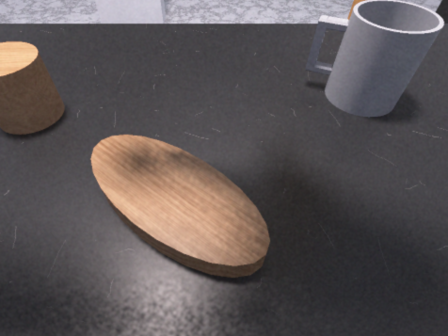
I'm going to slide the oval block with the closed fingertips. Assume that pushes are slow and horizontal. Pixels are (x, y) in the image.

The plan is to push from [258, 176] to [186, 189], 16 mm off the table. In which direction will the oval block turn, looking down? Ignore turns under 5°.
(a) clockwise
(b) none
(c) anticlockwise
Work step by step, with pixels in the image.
In the image, it goes mostly left.
The center of mass is at [172, 196]. Projected to the push's height, it's at [171, 192].
The push's line passes through the center of mass.
Pushing left, through the center of mass, slides it with almost no turn.
Answer: b
